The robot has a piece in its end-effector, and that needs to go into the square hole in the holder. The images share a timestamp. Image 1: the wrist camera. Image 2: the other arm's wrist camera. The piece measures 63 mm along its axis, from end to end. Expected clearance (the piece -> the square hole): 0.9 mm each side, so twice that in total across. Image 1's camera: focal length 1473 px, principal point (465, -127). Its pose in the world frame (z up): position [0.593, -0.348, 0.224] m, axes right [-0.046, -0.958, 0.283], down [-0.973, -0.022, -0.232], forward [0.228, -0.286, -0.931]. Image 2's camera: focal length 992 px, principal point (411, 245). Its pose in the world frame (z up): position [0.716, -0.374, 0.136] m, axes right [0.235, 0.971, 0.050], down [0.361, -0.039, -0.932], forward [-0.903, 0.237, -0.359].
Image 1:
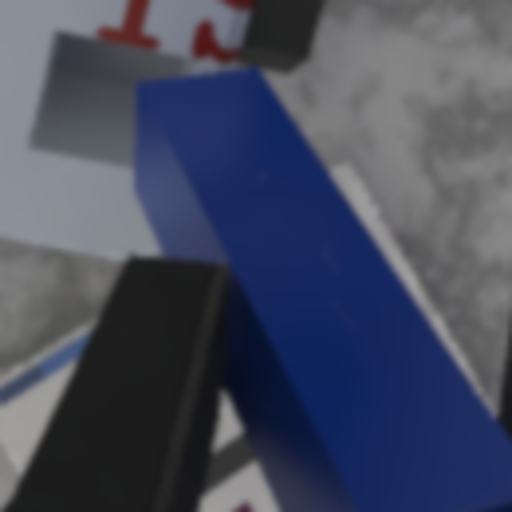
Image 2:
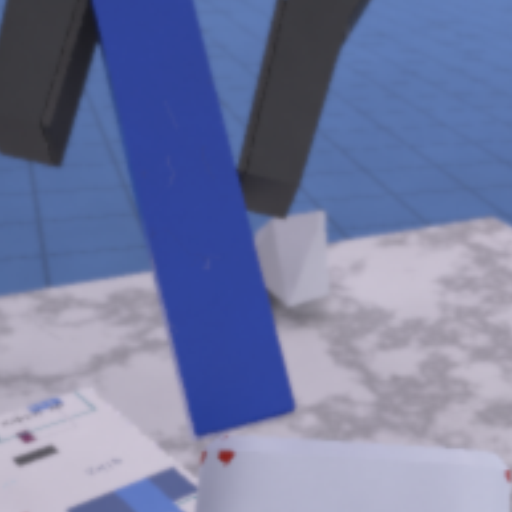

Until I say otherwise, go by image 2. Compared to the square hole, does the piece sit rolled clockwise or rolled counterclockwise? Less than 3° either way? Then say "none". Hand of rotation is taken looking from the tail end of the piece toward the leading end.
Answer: counterclockwise
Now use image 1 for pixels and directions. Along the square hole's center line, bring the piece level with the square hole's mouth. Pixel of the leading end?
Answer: (196, 113)
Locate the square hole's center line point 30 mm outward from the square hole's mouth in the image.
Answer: (69, 285)
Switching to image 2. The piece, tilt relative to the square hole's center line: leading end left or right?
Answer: right
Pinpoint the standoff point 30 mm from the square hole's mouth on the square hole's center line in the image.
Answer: (328, 231)
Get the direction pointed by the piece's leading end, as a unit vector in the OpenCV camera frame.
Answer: [0.26, 0.95, -0.16]
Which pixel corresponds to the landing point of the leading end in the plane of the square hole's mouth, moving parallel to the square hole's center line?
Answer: (240, 447)
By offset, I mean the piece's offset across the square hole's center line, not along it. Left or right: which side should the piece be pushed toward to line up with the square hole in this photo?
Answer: right
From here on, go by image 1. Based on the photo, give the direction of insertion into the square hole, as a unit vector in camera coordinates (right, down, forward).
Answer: [-0.10, -0.38, 0.92]
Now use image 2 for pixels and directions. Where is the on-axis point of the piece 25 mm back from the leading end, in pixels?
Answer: (198, 244)
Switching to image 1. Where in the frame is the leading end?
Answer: (195, 126)
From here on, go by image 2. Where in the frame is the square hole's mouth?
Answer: (310, 451)
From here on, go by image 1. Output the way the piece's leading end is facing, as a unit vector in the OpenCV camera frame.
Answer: [-0.43, -0.35, 0.83]
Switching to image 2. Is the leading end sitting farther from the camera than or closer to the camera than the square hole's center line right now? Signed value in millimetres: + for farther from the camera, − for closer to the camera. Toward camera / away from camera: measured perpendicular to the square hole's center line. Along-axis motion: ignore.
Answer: -0.2
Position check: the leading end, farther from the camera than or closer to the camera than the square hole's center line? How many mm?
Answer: 0.2 mm closer
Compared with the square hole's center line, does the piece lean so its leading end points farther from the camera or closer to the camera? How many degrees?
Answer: 4° farther
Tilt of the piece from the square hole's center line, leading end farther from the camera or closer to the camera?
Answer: farther
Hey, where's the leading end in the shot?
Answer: (242, 427)
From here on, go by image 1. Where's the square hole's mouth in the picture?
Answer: (111, 104)
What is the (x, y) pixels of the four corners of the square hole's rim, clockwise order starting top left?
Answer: (54, 29), (195, 59), (164, 175), (27, 148)
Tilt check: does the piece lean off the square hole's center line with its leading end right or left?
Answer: left
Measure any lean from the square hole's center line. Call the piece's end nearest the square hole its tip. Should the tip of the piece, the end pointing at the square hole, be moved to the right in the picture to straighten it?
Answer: Yes
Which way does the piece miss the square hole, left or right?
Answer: right
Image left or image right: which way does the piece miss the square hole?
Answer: Image right
